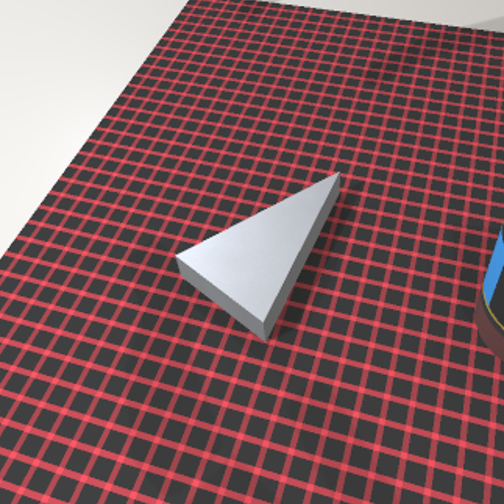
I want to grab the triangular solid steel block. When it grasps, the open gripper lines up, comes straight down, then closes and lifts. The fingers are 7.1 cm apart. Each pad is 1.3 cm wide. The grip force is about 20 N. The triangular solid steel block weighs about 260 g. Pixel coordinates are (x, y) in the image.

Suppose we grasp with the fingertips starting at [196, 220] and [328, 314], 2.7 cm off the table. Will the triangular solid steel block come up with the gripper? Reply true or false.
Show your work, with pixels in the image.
Way in: clear.
Between the pads: nothing. They close 1.1 cm short of it.
Answer: false
